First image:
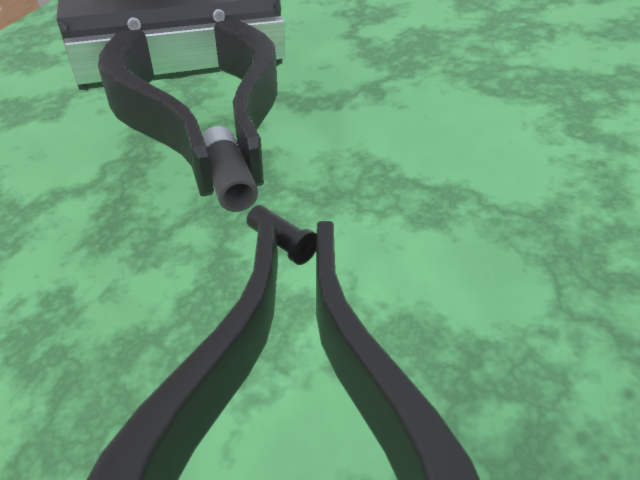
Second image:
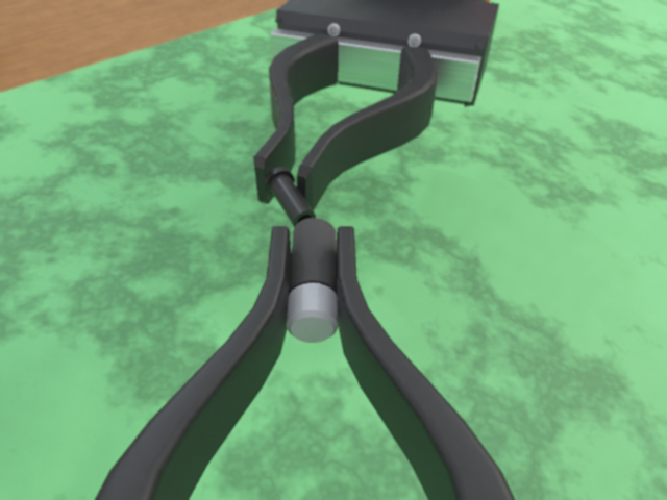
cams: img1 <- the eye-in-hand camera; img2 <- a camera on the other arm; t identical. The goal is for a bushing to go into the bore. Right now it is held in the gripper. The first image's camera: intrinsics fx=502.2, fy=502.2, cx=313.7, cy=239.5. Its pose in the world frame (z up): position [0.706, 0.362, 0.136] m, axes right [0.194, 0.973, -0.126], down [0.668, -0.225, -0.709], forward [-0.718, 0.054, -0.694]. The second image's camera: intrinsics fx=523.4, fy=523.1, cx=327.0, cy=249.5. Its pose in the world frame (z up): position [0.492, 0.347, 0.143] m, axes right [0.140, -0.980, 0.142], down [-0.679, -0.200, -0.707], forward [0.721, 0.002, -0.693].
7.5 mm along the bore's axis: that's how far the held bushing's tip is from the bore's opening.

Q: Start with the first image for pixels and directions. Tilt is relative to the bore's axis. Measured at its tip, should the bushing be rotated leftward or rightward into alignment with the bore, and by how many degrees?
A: Rightward, 25.8°
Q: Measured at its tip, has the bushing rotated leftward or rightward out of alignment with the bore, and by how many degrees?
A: Leftward, 25.8°
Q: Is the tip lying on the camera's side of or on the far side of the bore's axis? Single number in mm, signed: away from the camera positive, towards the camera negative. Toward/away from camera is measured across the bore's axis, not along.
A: +3
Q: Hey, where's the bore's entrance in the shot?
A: [238, 196]
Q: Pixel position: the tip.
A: [256, 216]
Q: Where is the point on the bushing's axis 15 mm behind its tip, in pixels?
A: [294, 240]
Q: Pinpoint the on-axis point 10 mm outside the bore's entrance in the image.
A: [247, 218]
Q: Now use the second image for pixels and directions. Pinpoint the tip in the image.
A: [304, 220]
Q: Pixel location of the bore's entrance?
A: [314, 233]
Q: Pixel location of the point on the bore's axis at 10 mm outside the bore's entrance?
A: [315, 208]
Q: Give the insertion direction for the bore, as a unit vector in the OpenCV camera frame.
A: [0.00, 0.70, -0.72]
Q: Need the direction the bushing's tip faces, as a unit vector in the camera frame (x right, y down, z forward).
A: [0.44, 0.66, -0.62]
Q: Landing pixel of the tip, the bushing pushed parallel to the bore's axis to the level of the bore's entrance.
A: [303, 239]
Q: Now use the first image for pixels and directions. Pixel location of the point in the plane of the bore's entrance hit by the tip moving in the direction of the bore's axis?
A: [249, 200]
